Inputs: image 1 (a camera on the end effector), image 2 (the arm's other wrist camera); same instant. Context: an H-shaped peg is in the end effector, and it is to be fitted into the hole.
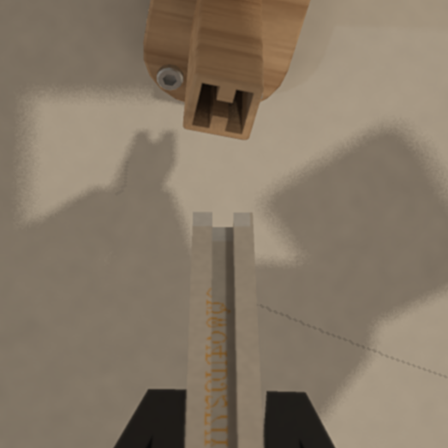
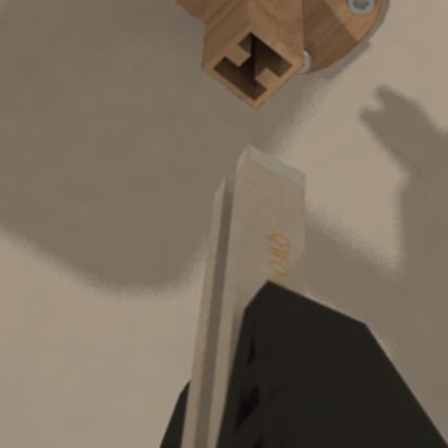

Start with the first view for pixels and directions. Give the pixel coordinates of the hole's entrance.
[222, 109]

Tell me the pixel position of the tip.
[222, 232]

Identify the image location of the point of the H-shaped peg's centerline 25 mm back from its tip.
[223, 399]

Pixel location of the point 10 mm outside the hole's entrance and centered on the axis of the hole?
[220, 154]

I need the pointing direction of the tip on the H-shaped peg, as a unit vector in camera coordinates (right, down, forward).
[-0.01, -0.66, 0.75]

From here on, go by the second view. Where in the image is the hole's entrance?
[252, 67]

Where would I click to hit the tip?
[260, 181]

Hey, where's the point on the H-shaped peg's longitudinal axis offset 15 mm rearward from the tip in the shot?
[254, 270]

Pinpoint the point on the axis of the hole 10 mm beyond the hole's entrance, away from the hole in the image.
[251, 110]

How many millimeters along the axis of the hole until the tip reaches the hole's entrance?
23.7 mm

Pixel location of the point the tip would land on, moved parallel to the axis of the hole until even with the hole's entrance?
[262, 67]

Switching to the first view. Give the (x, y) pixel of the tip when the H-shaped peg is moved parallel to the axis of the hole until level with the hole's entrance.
[226, 115]

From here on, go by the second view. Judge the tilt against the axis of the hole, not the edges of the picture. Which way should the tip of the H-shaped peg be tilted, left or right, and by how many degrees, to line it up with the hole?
Left, 1.7 degrees

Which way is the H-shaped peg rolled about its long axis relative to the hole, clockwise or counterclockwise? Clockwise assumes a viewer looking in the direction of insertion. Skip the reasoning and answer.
Counterclockwise

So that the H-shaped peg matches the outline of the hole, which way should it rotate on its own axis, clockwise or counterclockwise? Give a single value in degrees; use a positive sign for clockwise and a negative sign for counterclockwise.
11.7

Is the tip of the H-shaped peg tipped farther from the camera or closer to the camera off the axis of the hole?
Farther

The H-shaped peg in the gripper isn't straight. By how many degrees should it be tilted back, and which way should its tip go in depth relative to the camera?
2.5°, tip toward the camera
